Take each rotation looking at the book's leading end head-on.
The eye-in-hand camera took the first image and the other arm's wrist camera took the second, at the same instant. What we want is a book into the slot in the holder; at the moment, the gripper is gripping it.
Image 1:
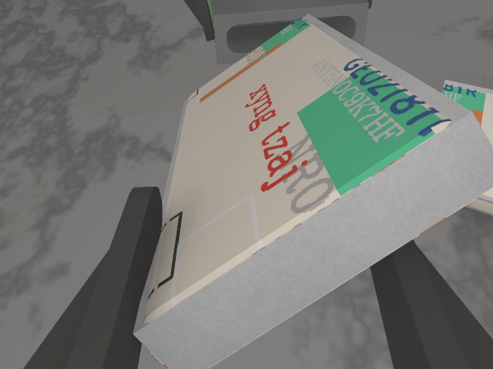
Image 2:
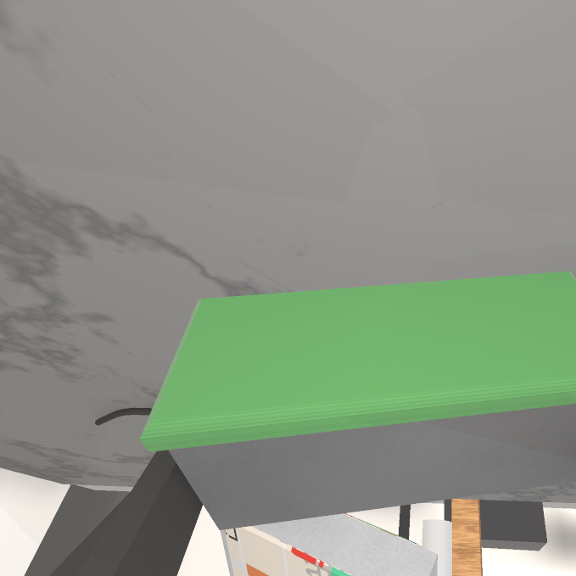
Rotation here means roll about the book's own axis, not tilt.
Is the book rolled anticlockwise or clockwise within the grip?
Clockwise
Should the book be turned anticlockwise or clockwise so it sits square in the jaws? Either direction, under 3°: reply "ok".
Anticlockwise
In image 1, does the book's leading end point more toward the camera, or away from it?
Away
